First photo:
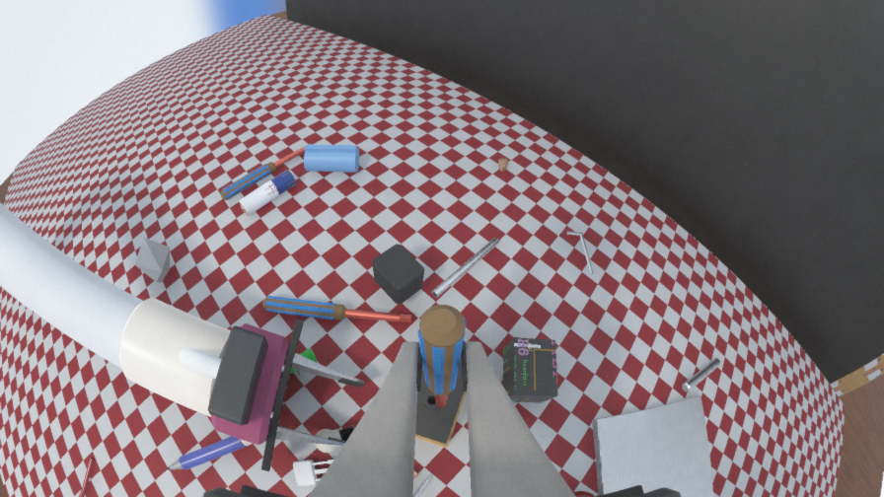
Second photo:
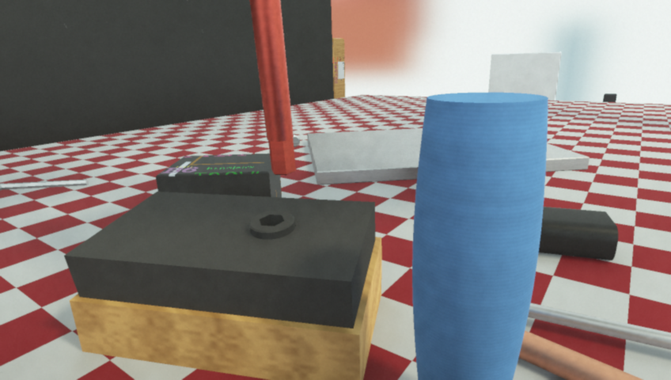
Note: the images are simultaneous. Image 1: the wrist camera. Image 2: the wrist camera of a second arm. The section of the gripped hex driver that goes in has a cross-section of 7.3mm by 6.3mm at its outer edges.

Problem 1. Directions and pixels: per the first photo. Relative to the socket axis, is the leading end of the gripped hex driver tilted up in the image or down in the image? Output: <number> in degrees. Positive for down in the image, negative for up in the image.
0
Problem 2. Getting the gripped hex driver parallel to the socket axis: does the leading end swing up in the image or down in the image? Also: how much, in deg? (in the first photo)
0°
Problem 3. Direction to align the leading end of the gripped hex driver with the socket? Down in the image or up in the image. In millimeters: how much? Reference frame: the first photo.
Up, 5 mm
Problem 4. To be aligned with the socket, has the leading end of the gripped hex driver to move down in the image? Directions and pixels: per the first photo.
No
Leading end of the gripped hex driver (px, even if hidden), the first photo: (441, 403)
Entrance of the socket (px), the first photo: (431, 400)
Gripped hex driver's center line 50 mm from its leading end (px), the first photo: (441, 387)
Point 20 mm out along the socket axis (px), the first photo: (431, 394)
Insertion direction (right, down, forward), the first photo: [0.00, 0.61, 0.80]
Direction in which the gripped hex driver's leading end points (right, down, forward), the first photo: [0.00, 0.61, 0.80]
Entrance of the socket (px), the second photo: (271, 220)
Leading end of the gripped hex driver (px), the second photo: (283, 171)
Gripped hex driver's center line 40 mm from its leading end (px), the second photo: (267, 20)
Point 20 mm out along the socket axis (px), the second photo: (262, 152)
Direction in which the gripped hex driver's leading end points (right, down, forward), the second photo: [0.05, 0.91, 0.41]
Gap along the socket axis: 12 mm
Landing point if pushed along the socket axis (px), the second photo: (288, 208)
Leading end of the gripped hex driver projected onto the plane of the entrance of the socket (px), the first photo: (441, 406)
